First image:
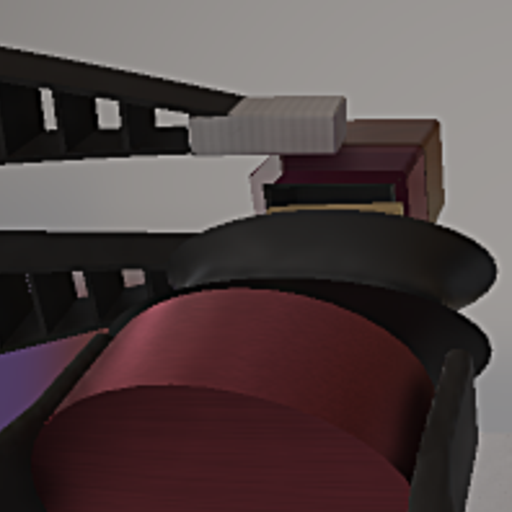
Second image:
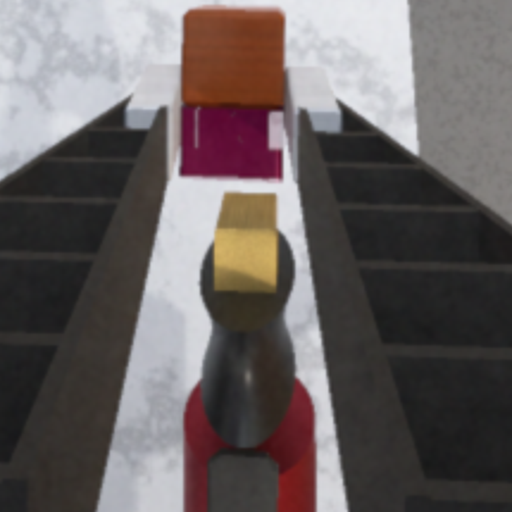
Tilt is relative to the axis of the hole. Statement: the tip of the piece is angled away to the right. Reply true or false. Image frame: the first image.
false
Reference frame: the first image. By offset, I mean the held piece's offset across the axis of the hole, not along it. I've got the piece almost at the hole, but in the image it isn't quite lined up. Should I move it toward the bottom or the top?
bottom
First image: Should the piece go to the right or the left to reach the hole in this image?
The left
